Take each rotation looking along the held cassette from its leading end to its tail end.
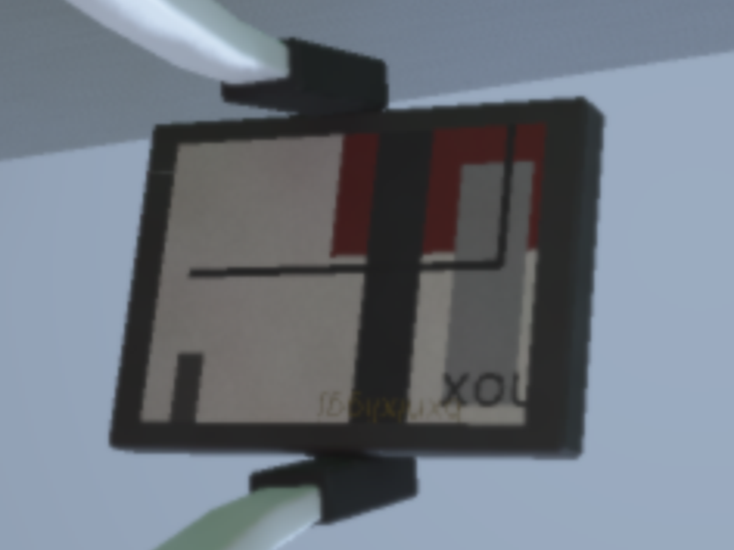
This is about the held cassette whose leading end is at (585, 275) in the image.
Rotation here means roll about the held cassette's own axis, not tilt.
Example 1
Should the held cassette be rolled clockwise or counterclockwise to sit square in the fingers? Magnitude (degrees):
counterclockwise, 13.9 degrees
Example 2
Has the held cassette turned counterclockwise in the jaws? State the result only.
no
